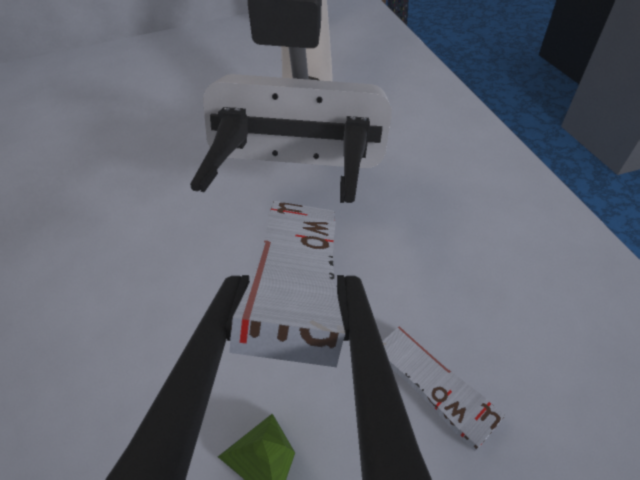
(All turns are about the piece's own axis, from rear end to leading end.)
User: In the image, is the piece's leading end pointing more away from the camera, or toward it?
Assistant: away
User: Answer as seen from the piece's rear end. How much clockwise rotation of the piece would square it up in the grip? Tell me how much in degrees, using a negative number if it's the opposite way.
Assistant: -10
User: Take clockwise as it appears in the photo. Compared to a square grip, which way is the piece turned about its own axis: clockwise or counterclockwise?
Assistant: clockwise
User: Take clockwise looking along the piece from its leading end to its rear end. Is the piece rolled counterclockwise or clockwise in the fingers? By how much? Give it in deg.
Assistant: counterclockwise, 10 deg
